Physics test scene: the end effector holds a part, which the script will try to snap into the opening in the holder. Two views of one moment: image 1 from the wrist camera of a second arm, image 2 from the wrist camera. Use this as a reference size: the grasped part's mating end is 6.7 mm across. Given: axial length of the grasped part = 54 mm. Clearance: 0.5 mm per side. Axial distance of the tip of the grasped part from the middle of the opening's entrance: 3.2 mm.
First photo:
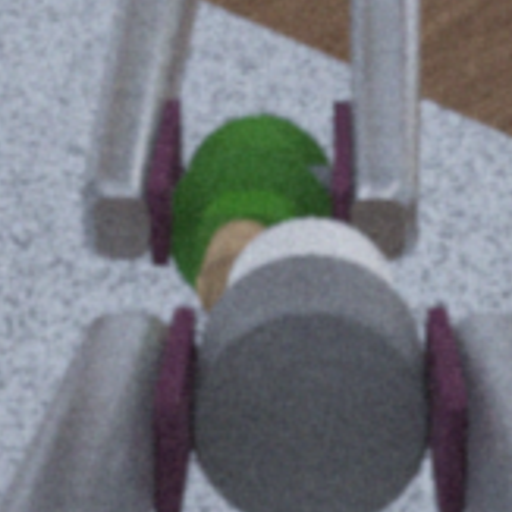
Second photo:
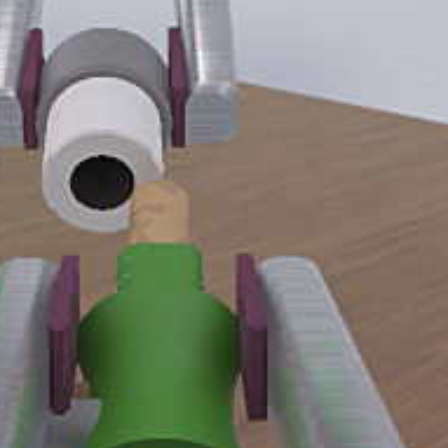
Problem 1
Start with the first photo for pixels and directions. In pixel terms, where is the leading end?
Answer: (235, 290)
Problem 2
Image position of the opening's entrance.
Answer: (311, 299)
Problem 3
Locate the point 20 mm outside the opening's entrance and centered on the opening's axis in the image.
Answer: (311, 223)
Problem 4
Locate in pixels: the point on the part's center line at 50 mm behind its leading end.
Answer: (263, 173)
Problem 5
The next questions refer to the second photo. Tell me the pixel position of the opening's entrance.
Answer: (102, 183)
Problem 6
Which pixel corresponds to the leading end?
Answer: (159, 201)
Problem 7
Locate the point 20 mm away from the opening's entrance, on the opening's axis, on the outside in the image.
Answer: (99, 292)
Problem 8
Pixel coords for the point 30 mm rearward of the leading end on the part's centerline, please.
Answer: (161, 406)
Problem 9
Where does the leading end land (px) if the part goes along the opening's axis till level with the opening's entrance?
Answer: (158, 185)
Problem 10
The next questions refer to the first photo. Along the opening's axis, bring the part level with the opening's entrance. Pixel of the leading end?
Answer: (233, 304)
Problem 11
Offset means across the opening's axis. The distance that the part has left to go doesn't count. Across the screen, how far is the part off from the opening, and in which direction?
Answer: 6 mm to the left
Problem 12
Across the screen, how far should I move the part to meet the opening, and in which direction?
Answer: 6 mm to the right
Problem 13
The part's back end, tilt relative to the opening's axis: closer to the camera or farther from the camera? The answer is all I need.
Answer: farther
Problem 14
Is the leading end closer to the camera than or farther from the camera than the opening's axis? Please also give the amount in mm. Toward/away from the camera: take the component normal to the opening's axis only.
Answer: farther, 1 mm
